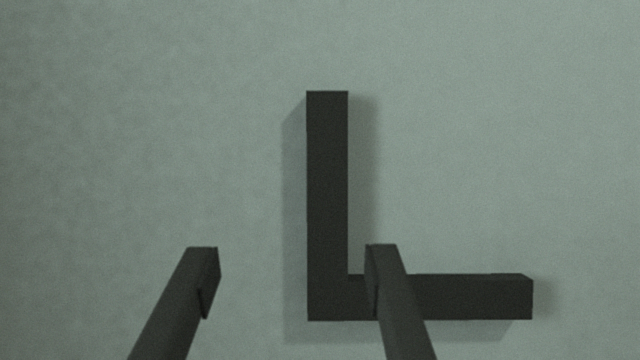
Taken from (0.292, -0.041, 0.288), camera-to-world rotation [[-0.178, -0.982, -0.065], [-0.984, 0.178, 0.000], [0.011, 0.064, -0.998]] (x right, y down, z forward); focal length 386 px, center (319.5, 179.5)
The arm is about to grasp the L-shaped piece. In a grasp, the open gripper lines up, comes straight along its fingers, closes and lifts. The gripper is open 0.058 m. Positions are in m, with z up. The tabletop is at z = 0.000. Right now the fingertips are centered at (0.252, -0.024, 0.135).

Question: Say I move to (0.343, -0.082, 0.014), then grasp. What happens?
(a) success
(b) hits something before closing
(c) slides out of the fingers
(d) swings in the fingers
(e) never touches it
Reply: e
